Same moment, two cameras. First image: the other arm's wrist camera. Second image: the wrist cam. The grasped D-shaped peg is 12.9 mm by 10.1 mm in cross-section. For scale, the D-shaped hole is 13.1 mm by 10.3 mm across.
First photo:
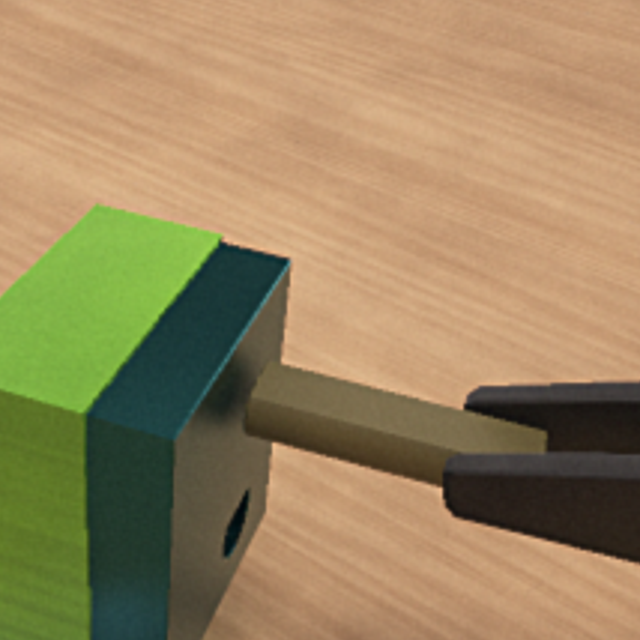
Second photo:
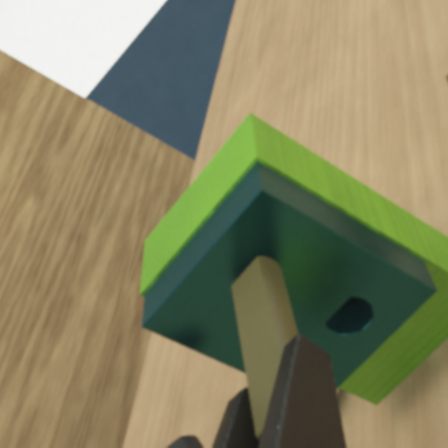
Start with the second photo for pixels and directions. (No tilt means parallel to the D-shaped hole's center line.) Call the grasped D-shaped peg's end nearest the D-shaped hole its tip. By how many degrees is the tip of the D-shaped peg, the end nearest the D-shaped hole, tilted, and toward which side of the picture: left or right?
4° to the left
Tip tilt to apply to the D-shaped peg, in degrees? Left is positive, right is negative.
-4°
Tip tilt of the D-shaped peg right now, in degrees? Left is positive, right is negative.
+4°
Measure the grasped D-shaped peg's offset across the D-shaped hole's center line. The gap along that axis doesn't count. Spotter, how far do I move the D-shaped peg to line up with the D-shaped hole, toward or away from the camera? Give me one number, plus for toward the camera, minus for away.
-21.2 mm
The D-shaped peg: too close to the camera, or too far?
Too close
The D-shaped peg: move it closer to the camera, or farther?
Farther
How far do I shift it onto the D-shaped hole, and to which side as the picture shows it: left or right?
21.4 mm to the right
